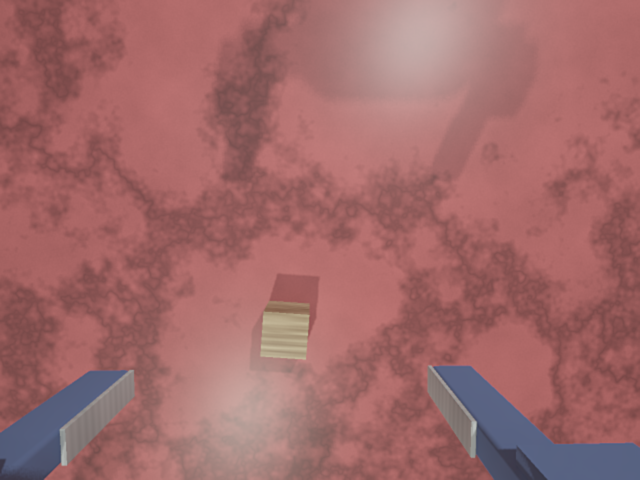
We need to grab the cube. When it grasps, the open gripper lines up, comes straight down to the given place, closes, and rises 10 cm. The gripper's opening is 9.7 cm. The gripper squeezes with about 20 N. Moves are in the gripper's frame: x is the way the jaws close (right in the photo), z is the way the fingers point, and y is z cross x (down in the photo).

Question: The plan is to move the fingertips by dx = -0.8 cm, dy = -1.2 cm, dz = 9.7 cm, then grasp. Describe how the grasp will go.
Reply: The fingers miss it, and close on air.

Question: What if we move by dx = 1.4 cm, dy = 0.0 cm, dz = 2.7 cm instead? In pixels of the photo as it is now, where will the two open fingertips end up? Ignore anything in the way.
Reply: (203, 351) and (440, 348)

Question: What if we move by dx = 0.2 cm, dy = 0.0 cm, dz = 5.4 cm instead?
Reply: (194, 330) and (395, 328)

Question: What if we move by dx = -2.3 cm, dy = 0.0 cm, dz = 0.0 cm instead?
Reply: (62, 383) and (358, 379)

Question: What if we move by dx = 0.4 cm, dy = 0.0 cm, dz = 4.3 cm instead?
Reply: (191, 337) and (405, 335)

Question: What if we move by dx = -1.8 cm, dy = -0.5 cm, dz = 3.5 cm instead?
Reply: (132, 332) and (359, 330)

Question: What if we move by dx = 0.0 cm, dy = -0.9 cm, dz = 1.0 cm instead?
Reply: (148, 345) and (418, 341)

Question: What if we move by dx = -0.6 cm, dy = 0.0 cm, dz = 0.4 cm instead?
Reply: (121, 378) and (405, 373)

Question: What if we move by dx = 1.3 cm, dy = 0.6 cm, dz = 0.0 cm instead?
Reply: (173, 400) and (463, 395)
